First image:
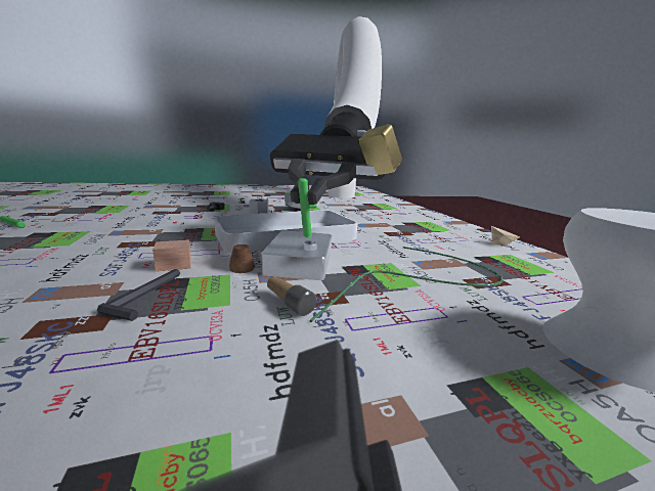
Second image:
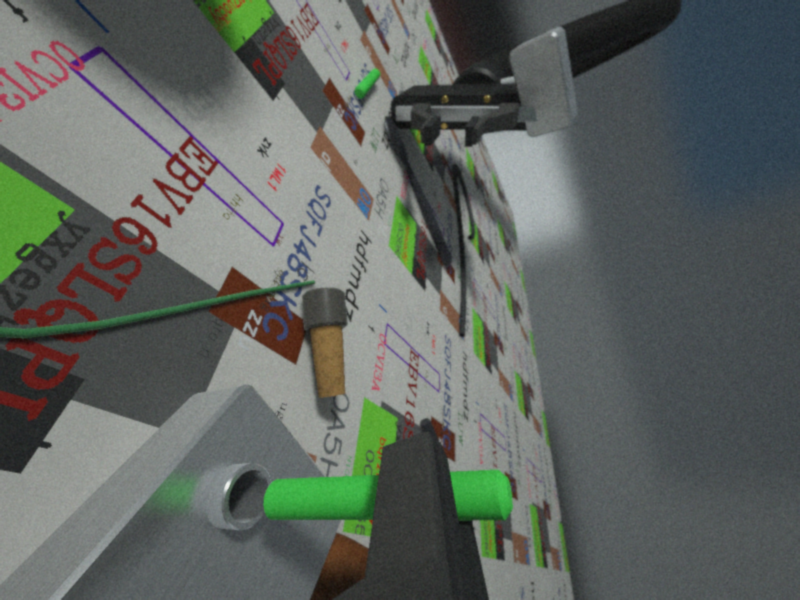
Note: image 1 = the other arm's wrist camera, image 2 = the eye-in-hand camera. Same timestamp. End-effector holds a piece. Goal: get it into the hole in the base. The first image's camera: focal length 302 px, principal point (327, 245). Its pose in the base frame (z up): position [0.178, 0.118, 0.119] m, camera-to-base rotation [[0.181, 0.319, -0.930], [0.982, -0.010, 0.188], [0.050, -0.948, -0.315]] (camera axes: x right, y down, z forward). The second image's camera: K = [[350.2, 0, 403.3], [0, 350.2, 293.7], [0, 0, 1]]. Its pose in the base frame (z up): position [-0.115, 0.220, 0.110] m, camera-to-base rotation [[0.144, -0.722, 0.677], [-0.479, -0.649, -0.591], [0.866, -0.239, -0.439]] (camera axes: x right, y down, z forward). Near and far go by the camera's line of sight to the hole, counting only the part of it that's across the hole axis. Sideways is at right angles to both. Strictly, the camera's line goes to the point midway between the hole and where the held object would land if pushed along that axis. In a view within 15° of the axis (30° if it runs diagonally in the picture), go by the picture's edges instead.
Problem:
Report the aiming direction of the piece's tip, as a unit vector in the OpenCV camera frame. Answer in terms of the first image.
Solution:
[0.06, 0.92, 0.39]
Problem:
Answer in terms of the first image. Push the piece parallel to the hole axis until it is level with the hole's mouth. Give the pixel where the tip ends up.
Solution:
(307, 242)
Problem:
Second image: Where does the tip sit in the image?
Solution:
(271, 499)
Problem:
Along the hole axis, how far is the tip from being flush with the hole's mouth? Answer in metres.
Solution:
0.0055 m
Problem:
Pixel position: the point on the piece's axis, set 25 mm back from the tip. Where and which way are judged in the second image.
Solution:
(364, 497)
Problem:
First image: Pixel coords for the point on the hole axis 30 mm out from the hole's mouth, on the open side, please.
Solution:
(310, 212)
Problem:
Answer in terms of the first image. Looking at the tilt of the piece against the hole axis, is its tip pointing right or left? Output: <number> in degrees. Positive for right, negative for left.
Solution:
6
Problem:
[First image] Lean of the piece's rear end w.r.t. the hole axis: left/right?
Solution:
left
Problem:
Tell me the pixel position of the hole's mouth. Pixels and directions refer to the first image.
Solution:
(309, 242)
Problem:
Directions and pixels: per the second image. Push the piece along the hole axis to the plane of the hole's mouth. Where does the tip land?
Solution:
(255, 498)
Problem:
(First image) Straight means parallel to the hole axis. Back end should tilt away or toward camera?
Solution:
away
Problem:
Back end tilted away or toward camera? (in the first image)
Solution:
toward
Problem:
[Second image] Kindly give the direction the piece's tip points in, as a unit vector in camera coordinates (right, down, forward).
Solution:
[-0.92, 0.20, 0.32]
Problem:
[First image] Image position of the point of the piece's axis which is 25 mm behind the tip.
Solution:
(305, 212)
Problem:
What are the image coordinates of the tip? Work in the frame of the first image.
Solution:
(307, 236)
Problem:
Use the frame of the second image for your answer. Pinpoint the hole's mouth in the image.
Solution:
(249, 495)
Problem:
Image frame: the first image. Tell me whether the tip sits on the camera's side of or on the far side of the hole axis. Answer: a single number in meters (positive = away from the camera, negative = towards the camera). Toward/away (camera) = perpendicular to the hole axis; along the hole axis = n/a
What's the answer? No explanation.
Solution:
-0.0002
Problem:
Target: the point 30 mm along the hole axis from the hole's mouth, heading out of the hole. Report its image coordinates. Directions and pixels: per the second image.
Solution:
(348, 497)
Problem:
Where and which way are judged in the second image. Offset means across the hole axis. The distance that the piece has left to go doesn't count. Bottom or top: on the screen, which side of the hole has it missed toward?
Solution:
bottom
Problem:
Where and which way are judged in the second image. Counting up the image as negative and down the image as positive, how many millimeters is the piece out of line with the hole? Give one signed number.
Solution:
+0.6 mm
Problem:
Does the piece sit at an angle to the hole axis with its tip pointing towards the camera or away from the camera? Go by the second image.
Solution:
towards
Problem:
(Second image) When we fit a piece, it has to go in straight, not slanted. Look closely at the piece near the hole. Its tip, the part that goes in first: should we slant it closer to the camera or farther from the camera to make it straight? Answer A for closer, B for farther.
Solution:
B
